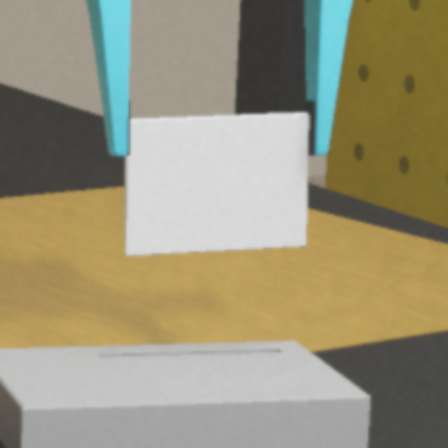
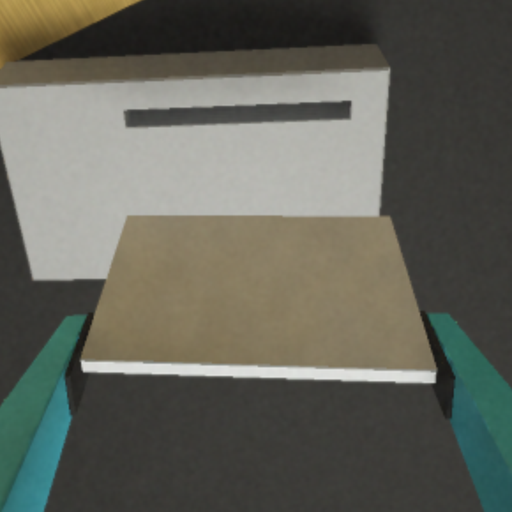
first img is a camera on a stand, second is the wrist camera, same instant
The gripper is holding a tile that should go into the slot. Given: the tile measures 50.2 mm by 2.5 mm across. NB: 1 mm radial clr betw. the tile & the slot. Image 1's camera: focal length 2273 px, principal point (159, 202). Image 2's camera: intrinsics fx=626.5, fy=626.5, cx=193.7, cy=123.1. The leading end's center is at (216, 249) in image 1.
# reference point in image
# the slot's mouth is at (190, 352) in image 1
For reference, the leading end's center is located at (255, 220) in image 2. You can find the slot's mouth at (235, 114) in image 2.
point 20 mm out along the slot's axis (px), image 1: (193, 281)
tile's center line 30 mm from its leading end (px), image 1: (217, 140)
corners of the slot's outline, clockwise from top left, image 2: (123, 110), (351, 101), (350, 118), (125, 127)
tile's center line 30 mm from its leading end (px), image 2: (253, 338)
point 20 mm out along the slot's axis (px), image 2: (235, 158)
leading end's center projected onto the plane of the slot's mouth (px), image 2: (251, 144)
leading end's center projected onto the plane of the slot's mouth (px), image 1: (210, 359)
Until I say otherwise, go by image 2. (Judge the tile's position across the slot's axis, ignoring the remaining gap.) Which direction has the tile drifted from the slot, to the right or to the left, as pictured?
It has drifted to the right.
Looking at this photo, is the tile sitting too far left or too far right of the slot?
It's sitting too far right.
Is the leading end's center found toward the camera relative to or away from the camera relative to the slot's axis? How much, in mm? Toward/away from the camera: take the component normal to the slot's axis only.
away, 7.9 mm
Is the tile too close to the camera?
No.
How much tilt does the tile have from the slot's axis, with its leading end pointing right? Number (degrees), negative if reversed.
+2
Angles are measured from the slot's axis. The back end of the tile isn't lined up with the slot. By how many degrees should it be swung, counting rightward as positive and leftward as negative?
+2°
